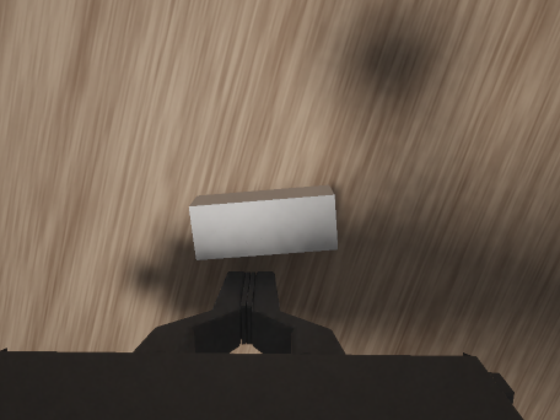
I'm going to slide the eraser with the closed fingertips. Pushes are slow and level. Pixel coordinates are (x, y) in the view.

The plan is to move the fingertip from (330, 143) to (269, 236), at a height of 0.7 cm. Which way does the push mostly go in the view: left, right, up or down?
down

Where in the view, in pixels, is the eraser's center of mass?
(264, 221)

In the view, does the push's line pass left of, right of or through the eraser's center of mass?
Right of it

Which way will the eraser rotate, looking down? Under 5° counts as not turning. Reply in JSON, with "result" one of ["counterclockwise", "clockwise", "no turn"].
{"result": "clockwise"}
